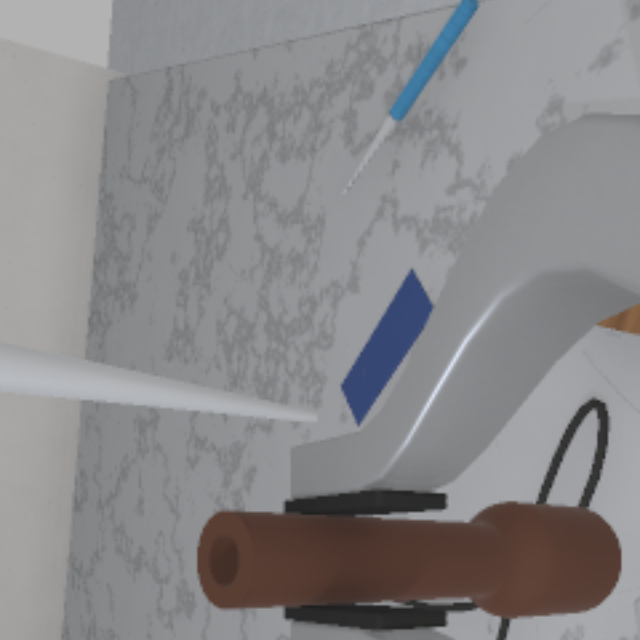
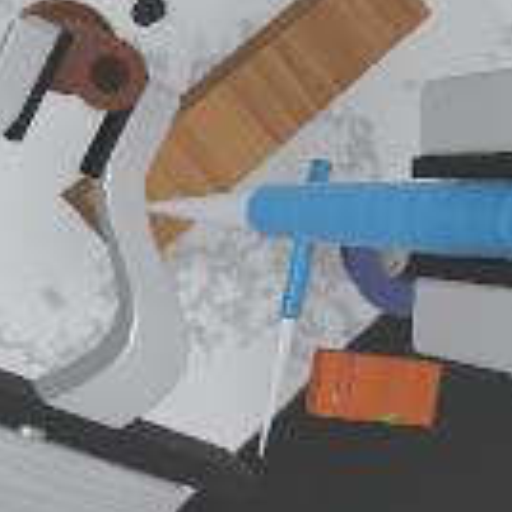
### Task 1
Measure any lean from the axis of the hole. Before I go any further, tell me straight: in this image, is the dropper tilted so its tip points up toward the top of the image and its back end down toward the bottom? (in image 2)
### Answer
No
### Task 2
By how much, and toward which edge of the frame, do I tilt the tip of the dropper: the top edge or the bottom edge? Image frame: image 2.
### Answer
10° toward the top edge
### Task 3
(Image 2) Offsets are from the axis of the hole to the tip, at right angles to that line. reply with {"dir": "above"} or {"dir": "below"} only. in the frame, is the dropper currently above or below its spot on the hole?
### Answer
{"dir": "below"}
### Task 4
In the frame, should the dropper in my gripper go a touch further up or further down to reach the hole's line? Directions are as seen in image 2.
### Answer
up
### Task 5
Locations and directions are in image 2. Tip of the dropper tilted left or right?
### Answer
Left
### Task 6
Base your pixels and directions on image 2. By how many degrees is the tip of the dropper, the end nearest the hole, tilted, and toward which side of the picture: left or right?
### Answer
10° to the left
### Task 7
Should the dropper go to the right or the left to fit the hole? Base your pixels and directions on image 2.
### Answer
It should go to the left.
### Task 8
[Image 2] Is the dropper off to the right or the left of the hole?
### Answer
It's off to the right.
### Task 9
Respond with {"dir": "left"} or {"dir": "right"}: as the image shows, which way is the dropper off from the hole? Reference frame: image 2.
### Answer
{"dir": "right"}
